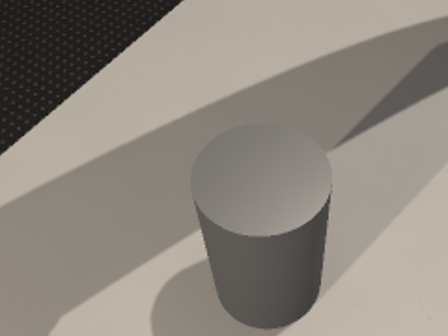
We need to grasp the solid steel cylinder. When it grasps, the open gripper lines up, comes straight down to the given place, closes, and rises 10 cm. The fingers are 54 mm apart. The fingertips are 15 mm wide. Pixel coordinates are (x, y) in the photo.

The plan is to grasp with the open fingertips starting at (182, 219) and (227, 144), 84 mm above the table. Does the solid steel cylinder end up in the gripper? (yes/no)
no
